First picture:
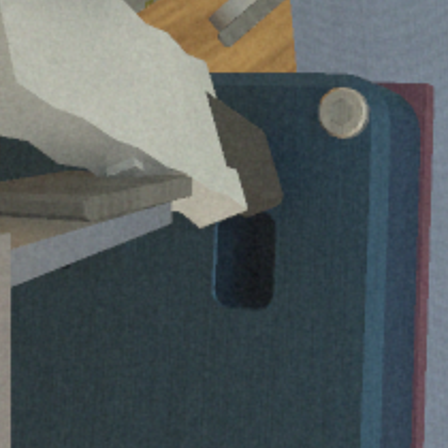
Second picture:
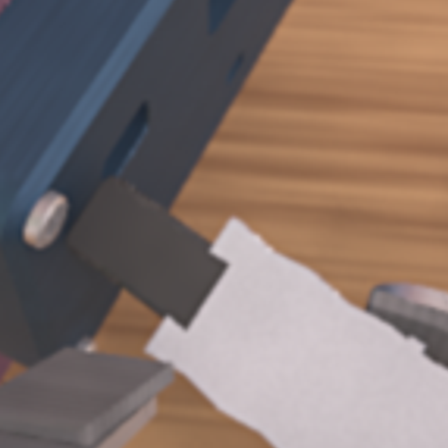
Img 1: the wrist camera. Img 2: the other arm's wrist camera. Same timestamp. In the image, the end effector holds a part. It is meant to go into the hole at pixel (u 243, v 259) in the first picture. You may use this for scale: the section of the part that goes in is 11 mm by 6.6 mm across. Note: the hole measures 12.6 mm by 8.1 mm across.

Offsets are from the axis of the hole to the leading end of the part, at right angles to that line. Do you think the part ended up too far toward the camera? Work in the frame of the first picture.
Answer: Yes
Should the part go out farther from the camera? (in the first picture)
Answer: Yes
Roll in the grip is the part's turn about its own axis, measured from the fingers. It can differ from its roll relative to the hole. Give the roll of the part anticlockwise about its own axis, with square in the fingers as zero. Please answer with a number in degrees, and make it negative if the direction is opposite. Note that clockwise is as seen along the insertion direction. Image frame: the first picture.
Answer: +23
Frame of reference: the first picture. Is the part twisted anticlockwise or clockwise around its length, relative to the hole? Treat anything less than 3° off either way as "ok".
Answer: anticlockwise
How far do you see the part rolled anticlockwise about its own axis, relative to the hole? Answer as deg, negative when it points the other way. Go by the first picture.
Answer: +23
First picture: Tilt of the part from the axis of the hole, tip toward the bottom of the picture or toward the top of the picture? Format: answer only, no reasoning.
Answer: down
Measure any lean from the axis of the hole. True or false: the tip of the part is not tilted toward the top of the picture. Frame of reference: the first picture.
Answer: True
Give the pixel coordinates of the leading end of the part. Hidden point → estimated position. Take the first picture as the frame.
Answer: x=252, y=173
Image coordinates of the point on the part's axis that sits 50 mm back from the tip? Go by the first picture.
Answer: x=69, y=62
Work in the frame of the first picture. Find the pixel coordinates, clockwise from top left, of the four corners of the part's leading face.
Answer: x=221, y=145, x=263, y=128, x=285, y=202, x=242, y=218
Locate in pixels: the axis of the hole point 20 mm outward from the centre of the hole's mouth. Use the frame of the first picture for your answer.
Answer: x=181, y=261
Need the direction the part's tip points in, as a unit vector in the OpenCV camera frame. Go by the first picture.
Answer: [0.41, 0.29, 0.86]
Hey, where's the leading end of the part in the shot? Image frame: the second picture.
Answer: x=93, y=211
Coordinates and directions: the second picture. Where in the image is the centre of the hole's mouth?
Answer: x=126, y=145
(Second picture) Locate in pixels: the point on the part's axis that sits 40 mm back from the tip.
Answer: x=352, y=400
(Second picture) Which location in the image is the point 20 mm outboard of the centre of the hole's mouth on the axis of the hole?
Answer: x=257, y=206
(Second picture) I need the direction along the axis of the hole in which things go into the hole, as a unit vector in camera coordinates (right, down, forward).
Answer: [-0.88, -0.37, 0.31]
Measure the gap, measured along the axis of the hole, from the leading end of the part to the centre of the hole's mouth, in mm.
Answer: 1.4 mm
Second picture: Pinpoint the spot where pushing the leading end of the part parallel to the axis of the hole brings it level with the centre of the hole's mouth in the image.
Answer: x=84, y=206
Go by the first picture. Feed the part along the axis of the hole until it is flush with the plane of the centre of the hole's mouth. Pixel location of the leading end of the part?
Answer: x=256, y=173
